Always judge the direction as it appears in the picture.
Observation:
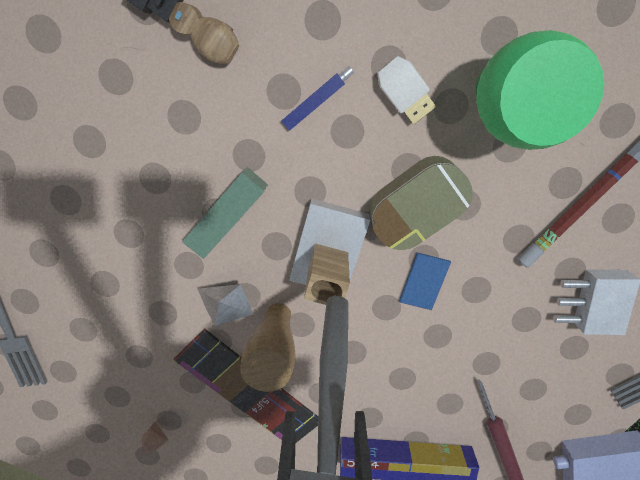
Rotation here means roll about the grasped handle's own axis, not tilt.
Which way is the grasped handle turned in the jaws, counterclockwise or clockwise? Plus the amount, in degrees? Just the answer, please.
7° clockwise
